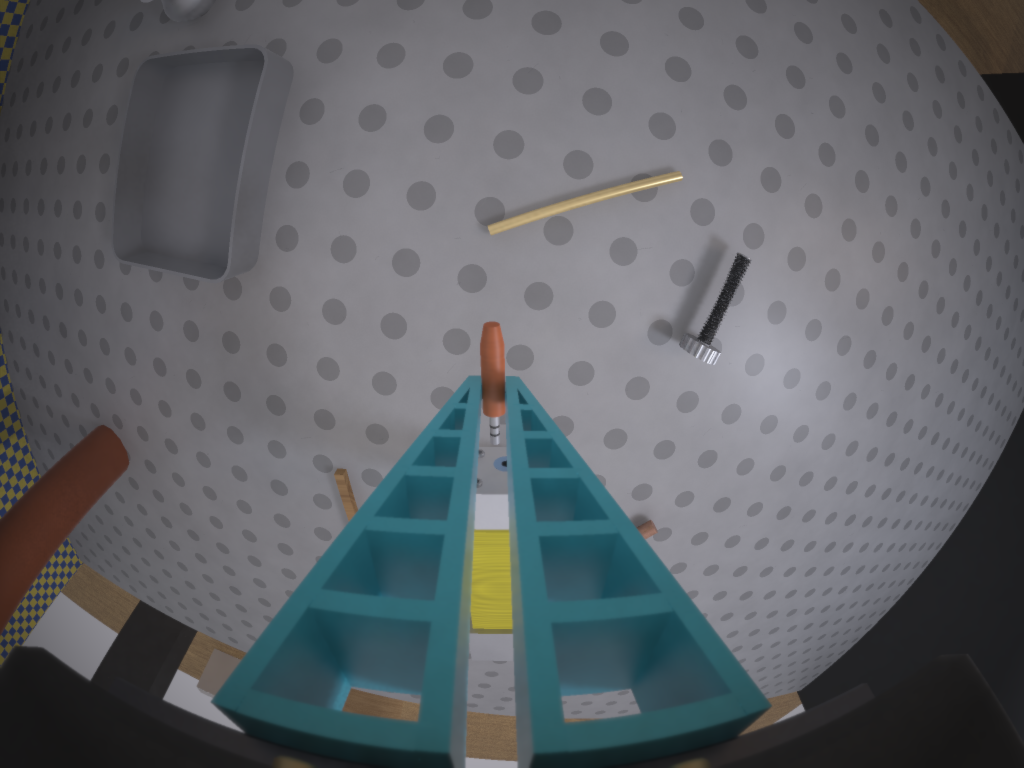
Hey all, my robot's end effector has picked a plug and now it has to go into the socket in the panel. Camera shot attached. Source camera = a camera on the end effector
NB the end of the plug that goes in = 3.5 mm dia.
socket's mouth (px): (506,463)
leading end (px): (495,443)
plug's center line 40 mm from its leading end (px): (492,342)
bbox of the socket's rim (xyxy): [501, 460, 512, 466]
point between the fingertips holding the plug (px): (493,385)
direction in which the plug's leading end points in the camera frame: [0.01, 0.88, 0.48]
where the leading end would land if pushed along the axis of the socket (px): (495,461)
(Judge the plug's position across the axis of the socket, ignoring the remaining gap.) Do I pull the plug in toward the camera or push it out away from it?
Pull it in toward the camera, 2 mm.
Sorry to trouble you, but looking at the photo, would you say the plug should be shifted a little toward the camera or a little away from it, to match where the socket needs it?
toward
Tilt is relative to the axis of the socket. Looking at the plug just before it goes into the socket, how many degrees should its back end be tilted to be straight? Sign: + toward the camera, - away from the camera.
-4.8°
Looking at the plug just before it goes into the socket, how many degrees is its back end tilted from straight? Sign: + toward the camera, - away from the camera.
+4.8°
